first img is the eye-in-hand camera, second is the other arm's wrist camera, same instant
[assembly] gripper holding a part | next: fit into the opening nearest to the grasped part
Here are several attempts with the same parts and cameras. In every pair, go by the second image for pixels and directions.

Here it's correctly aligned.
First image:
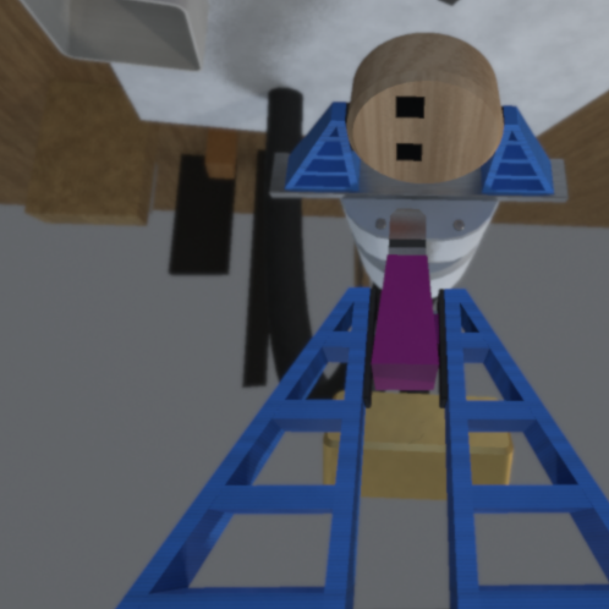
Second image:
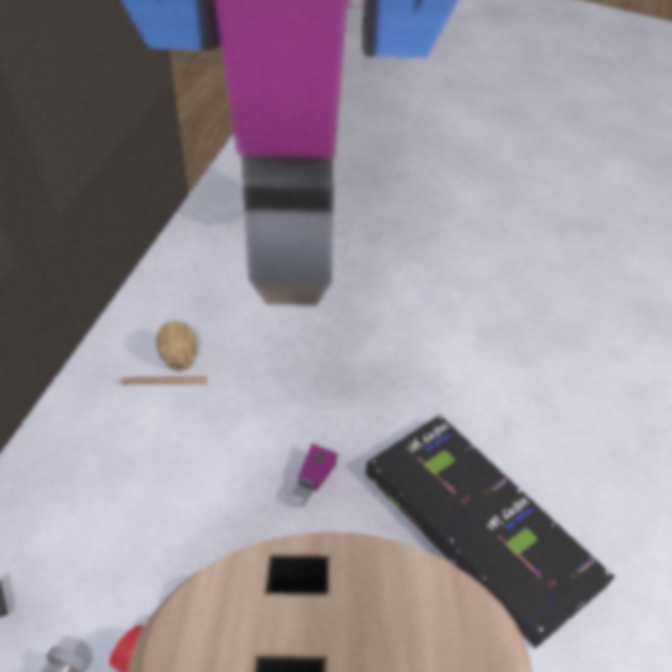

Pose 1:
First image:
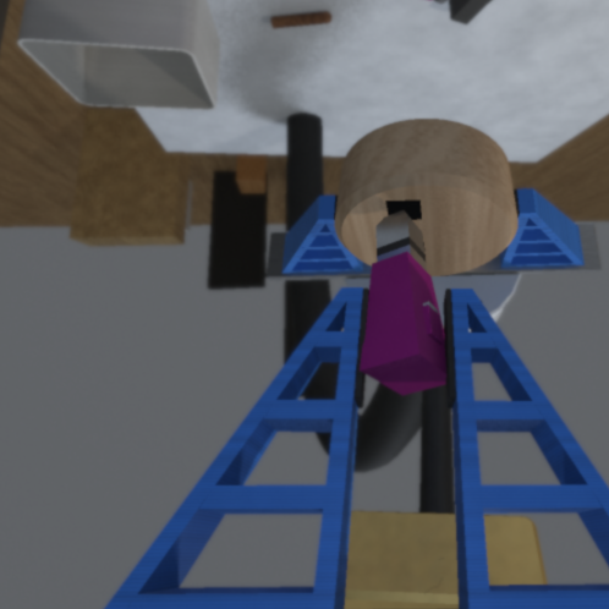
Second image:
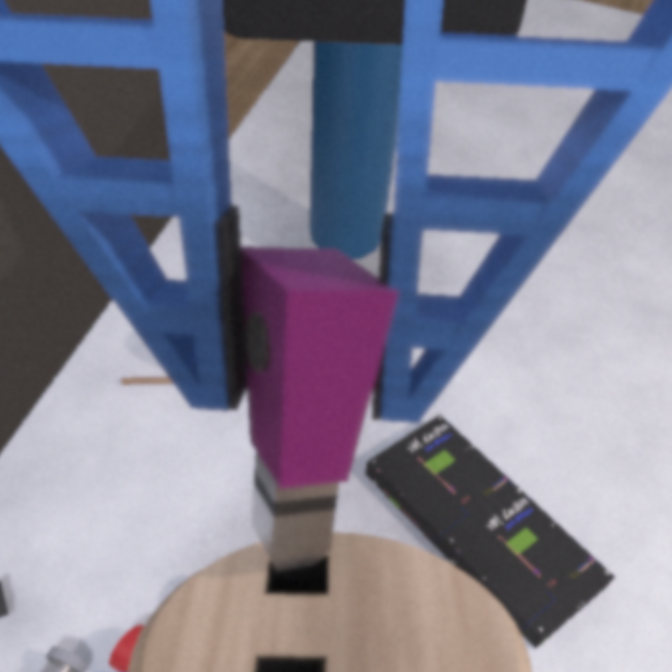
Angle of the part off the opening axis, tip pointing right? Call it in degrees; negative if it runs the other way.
-5

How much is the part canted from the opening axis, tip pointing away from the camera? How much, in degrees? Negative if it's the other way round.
-3

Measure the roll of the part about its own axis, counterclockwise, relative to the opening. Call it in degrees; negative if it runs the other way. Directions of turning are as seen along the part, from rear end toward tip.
+23
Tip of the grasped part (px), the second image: [288, 556]
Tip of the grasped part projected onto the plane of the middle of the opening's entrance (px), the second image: [289, 572]

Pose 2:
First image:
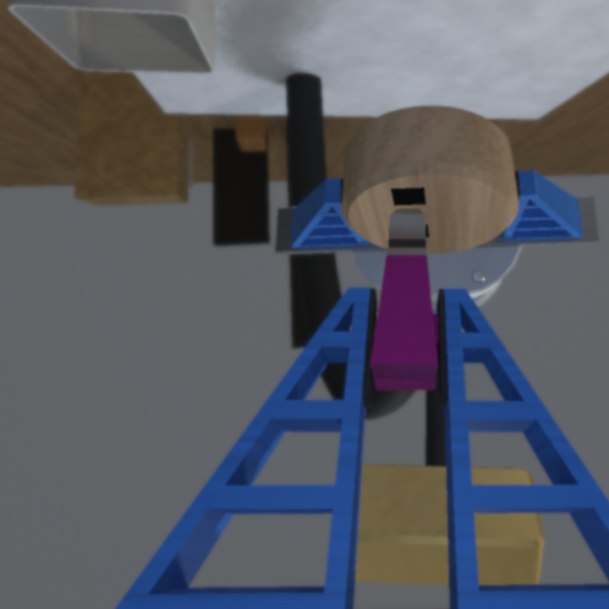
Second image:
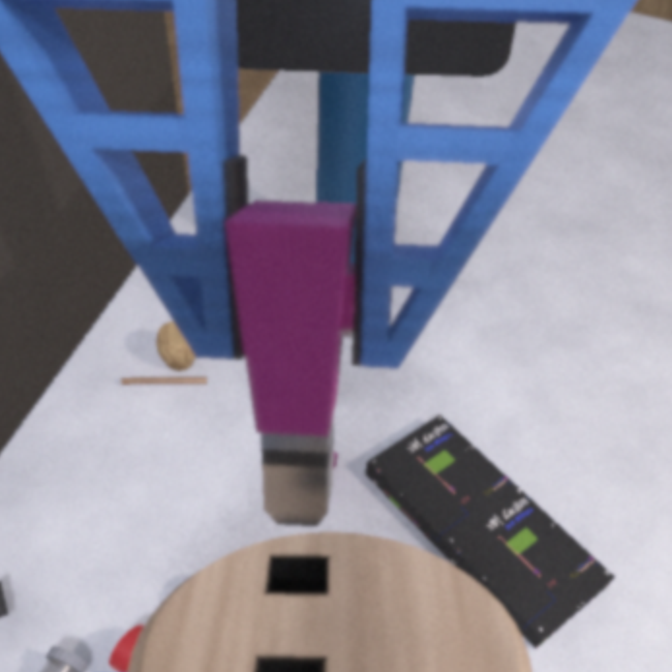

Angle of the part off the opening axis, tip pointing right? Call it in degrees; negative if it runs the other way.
0

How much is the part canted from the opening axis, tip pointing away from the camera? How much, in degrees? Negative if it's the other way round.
-6

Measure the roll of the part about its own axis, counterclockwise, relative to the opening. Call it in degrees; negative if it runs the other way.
-4
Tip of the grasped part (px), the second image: [299, 516]
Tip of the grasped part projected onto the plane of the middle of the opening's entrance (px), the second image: [300, 558]

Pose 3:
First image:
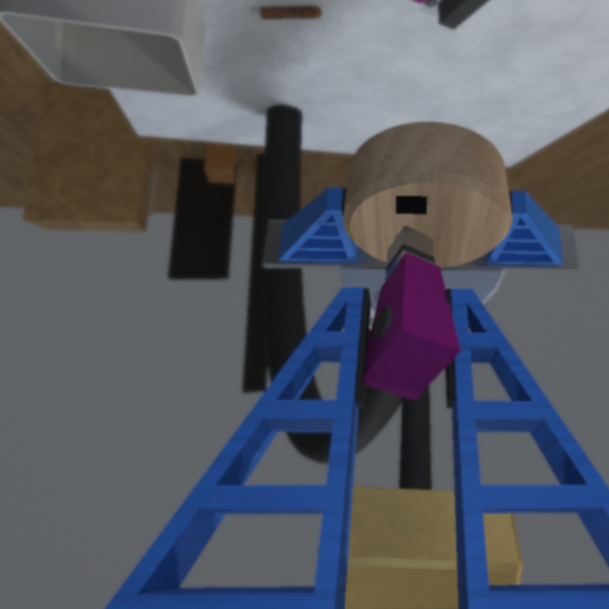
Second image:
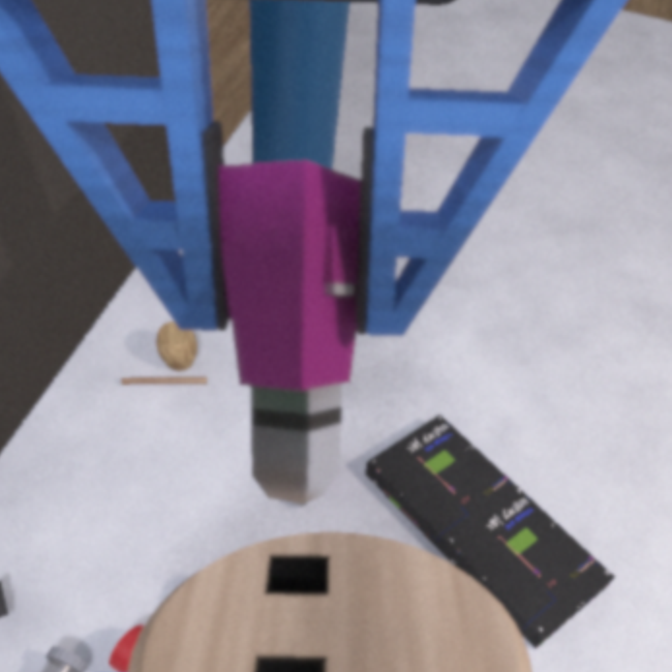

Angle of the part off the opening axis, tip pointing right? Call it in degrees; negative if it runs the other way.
-1

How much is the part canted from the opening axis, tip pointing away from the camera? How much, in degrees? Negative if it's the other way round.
-19

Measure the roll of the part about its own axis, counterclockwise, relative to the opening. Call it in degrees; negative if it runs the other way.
-28
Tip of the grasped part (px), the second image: [296, 496]
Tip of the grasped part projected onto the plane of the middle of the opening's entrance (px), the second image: [297, 564]

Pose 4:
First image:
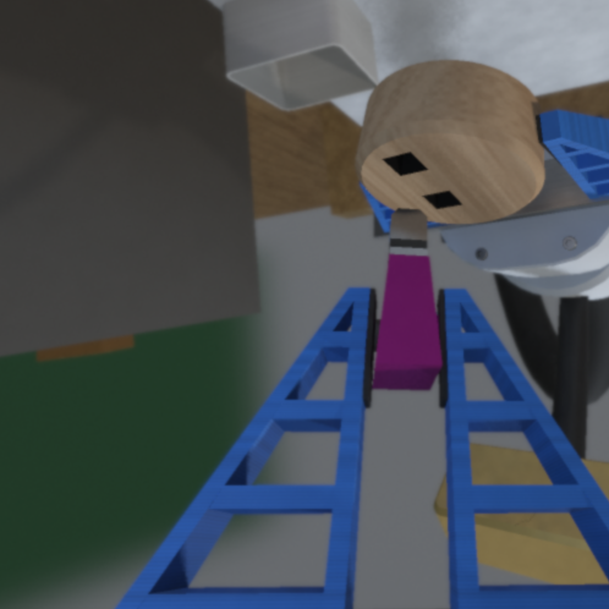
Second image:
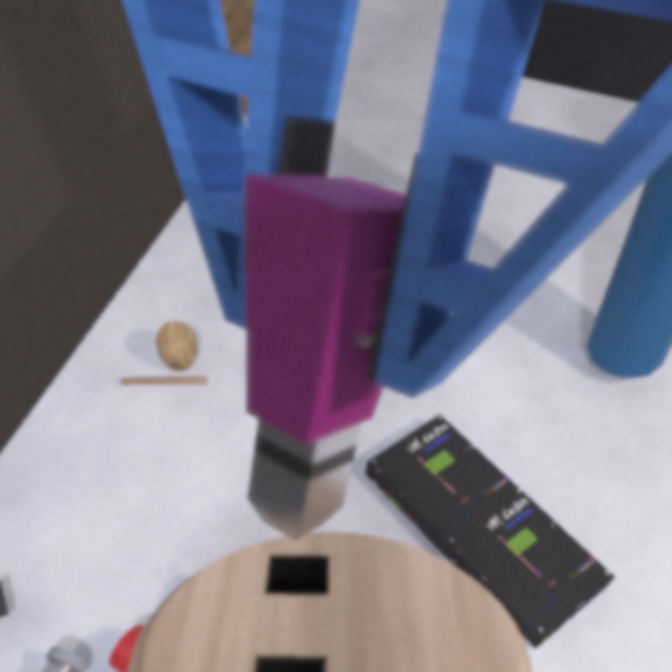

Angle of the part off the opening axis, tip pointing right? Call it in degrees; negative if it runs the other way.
-10

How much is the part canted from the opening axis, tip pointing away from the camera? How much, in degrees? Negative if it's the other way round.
-3
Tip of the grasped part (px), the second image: [292, 523]
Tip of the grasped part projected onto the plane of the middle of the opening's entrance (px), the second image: [293, 595]
